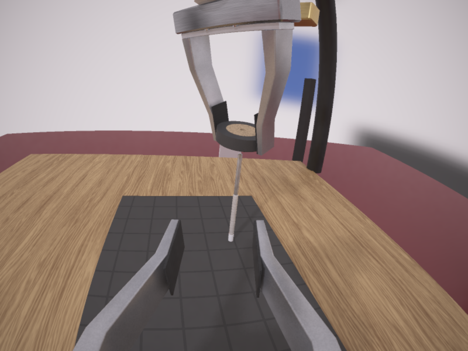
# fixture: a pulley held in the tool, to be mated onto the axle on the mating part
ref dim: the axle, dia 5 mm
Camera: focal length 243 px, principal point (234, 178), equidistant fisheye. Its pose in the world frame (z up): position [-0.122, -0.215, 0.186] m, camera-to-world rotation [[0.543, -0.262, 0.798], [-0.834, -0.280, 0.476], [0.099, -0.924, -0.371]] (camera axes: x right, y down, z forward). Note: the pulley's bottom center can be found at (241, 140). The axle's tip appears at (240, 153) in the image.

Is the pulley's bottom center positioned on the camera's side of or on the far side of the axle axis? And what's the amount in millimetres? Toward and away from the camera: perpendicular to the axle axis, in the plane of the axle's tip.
Hard to tell from this view: probably between 11.0 mm to the camera's side and 6.0 mm to the far side. A closer look or another angle would help.

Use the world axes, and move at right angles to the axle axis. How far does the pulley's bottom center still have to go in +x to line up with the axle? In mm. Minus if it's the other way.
+5.0

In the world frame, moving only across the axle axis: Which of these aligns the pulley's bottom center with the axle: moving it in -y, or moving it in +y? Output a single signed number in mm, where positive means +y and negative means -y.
+2.0

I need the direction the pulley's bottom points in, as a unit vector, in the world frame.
[0.13, 0.12, -0.98]

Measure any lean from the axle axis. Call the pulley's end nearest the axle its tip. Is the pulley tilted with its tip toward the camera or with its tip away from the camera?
It's tilted 10° with its tip away from the camera.

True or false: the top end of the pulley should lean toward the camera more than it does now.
False

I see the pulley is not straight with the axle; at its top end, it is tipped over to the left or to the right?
It is tipped to the right.

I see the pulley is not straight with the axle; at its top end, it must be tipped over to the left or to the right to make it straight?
It must be tipped to the left.

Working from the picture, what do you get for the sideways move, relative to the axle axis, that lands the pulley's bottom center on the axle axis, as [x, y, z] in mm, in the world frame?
[5.0, 2.0, 0.0]

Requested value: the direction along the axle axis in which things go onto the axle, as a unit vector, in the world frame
[0.00, 0.00, -1.00]

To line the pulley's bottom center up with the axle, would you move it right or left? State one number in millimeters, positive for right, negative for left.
+0.7

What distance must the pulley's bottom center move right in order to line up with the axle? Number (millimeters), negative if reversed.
+0.7
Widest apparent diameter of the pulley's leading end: 51 px
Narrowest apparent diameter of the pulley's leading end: 20 px
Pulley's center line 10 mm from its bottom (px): (242, 132)
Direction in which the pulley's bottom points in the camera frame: [-0.13, 0.84, 0.53]
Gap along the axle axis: 15.1 mm
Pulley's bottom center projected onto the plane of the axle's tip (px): (239, 154)
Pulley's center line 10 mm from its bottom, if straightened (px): (242, 131)
